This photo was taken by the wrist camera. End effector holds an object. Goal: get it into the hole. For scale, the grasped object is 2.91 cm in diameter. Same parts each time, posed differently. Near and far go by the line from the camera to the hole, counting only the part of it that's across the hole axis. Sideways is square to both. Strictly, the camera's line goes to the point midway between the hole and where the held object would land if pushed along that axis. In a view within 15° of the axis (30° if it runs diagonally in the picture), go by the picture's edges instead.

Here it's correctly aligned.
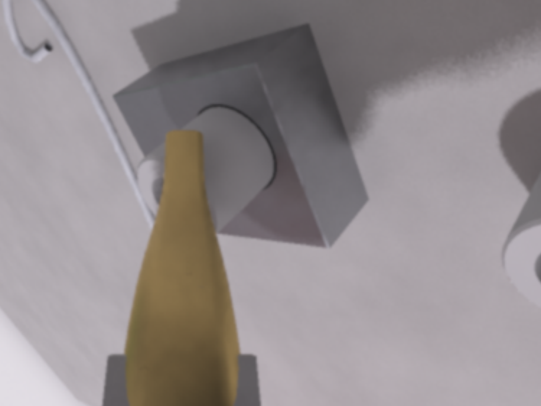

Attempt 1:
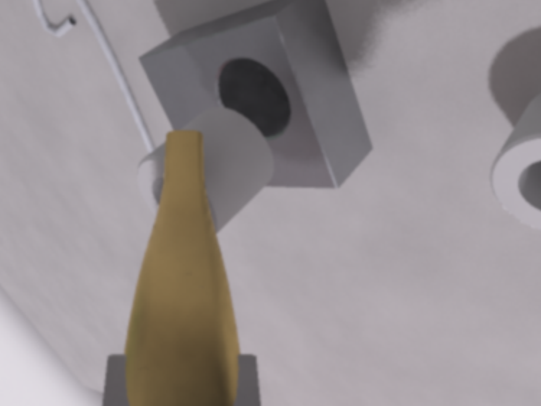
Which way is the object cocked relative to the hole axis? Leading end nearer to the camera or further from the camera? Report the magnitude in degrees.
0°
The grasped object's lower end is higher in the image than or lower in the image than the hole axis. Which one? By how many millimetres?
Lower, 8.3 mm
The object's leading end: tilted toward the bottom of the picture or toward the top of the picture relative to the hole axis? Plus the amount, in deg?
0°
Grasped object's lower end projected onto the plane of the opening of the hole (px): (276, 111)

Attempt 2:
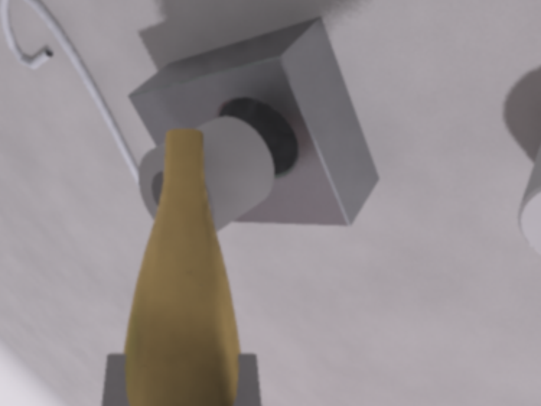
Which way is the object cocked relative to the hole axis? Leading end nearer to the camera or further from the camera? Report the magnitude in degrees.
Further, 6°
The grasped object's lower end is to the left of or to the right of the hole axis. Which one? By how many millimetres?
Right, 0.1 mm
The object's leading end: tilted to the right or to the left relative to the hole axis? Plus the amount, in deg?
Right, 13°
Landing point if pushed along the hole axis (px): (255, 139)

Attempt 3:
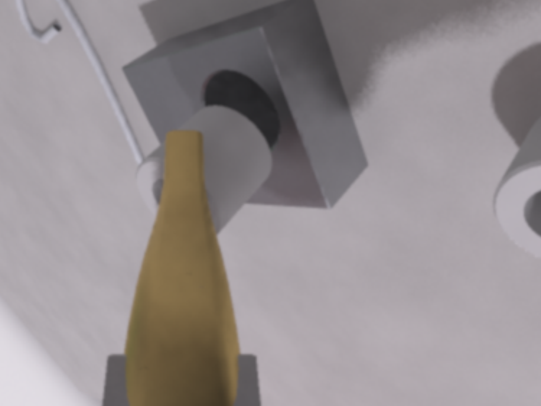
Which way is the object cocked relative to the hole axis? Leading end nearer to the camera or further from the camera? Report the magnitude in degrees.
Further, 2°
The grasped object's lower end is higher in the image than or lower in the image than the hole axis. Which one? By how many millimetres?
Lower, 6.0 mm
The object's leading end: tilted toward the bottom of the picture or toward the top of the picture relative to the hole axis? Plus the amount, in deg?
Up, 3°
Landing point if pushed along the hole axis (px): (251, 128)
